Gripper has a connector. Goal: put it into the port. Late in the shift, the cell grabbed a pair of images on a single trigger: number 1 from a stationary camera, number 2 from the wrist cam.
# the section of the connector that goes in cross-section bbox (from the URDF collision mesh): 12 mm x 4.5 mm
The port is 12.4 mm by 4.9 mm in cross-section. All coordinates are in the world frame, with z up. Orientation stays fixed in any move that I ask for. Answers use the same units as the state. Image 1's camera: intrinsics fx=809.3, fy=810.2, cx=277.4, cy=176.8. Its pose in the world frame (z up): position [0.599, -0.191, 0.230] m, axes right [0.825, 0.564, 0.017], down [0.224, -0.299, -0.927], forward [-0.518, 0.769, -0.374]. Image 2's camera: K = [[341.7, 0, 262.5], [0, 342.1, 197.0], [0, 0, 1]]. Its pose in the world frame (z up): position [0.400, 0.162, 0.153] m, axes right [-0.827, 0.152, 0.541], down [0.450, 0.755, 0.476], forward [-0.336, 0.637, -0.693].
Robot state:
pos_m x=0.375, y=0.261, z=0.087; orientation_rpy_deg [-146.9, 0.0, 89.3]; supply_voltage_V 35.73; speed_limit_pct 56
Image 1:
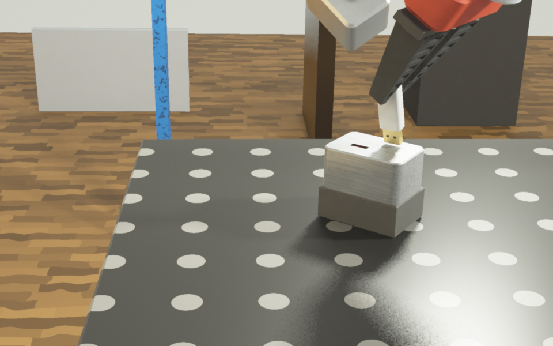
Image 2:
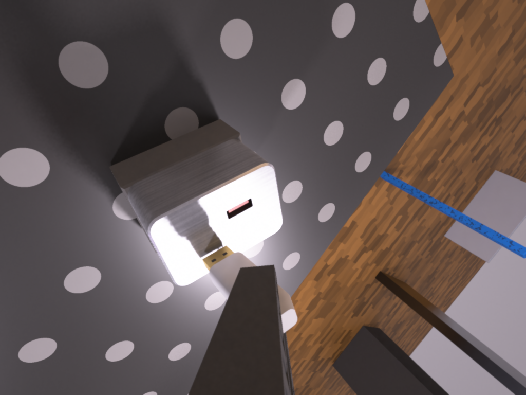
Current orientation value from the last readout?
[-146.9, 0.0, 89.3]
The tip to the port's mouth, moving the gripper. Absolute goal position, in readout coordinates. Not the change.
x=0.358, y=0.245, z=0.085
